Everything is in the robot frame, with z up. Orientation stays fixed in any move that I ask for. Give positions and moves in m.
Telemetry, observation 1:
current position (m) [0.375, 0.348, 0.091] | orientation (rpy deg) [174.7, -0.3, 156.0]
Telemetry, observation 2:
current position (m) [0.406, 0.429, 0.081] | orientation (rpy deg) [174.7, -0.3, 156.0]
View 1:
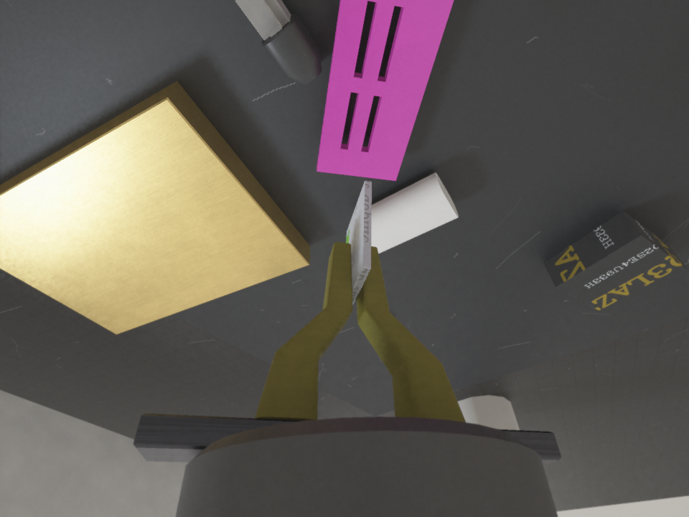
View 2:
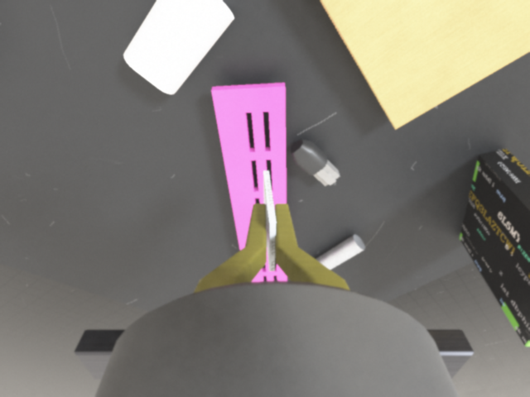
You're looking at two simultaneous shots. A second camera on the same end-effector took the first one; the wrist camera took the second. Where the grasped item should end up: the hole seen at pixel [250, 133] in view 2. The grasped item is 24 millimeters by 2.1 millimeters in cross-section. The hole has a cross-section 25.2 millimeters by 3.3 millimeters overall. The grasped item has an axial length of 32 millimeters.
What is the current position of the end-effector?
[0.406, 0.429, 0.081]
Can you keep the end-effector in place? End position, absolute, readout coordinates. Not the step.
[0.406, 0.429, 0.081]
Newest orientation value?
[174.7, -0.3, 156.0]
